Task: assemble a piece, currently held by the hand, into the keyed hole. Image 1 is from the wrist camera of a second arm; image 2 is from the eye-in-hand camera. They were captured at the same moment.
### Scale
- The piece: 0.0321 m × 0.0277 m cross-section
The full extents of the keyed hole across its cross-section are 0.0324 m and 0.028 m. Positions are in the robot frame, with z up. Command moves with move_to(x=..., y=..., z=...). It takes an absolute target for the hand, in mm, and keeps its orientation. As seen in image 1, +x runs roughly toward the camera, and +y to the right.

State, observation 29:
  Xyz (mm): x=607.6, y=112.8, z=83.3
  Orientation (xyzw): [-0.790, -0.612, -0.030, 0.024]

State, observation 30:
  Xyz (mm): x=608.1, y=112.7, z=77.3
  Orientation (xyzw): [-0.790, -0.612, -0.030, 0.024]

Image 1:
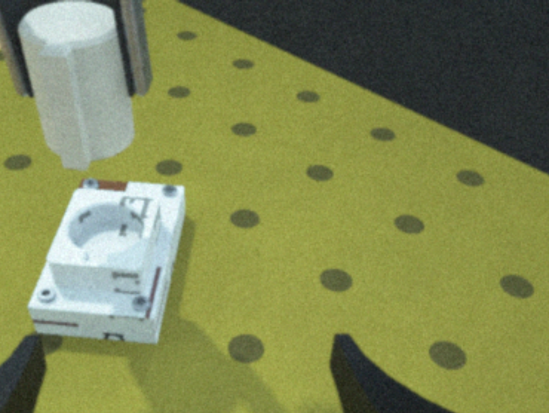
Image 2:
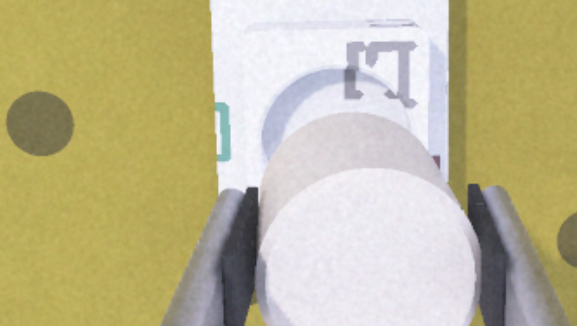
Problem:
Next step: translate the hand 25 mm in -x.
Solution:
move_to(x=583.1, y=112.7, z=77.3)
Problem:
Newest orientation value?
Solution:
[-0.790, -0.612, -0.030, 0.024]
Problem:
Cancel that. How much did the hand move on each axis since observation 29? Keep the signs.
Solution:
x=0.5, y=-0.1, z=-6.0
